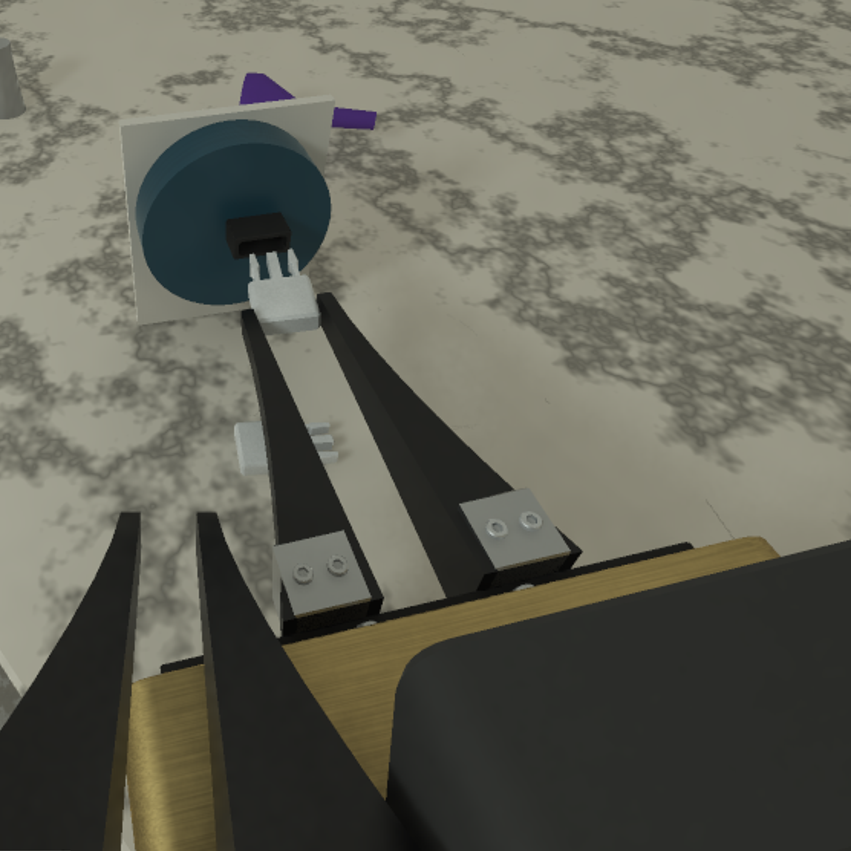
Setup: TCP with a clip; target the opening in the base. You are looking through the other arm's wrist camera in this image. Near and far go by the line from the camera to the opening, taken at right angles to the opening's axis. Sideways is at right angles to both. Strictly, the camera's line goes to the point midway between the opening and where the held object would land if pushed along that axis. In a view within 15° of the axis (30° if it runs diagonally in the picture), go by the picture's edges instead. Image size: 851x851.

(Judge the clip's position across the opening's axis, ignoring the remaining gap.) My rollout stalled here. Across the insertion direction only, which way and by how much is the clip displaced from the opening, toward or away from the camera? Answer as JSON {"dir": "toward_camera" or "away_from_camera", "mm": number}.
{"dir": "toward_camera", "mm": 2.2}

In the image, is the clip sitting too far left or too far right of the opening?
Right

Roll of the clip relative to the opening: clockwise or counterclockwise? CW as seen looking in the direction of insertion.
counterclockwise

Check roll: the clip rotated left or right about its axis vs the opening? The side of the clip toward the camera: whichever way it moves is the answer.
left

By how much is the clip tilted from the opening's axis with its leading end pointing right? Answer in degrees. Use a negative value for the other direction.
7

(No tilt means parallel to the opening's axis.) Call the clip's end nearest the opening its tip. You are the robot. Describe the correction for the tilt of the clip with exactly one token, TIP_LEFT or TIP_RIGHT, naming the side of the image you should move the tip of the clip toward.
TIP_LEFT
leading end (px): [271, 256]
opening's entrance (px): [262, 245]
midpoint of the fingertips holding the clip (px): [284, 310]
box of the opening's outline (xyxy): [238, 235, 287, 256]
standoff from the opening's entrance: 0.0103 m
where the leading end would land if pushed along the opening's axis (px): [263, 240]
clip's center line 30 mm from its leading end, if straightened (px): [296, 309]
